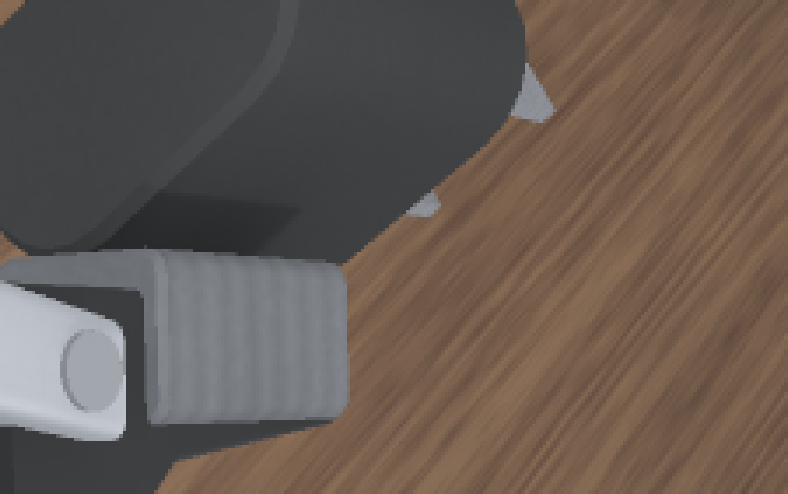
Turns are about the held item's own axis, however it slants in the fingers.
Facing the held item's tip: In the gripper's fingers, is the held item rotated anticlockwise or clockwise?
clockwise

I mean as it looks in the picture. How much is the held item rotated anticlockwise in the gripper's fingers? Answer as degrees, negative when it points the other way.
+32
